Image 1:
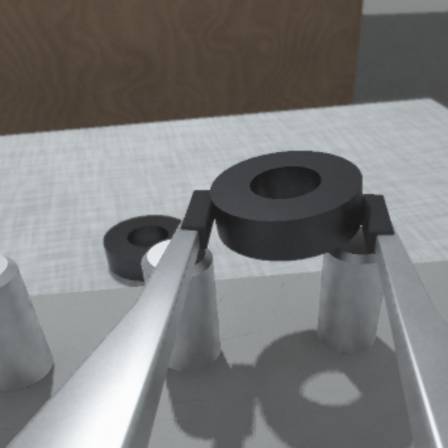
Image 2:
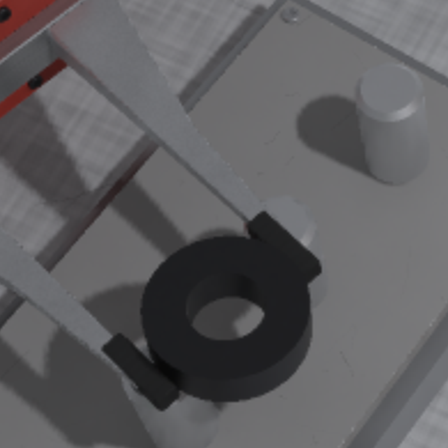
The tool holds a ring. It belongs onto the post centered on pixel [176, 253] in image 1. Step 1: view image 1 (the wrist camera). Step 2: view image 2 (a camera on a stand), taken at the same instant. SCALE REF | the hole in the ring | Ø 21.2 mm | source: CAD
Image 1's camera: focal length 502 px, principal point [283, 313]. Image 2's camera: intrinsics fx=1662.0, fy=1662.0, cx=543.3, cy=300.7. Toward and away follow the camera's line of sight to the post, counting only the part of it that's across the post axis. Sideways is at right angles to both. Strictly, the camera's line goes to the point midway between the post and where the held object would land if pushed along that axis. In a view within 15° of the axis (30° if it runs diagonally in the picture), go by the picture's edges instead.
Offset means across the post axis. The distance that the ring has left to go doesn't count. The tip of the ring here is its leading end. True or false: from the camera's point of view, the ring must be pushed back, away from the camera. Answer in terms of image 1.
False
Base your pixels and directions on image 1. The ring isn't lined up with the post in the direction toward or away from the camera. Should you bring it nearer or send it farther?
Nearer
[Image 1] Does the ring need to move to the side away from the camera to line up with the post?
No
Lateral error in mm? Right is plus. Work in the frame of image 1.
34.1 mm
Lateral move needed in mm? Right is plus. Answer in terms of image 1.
-34.1 mm
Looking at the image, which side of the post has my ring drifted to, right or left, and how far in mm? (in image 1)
Right, 34.1 mm
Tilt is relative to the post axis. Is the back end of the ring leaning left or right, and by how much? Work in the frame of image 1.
Left, 6°
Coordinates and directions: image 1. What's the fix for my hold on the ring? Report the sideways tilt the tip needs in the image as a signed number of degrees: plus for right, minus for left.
-6°
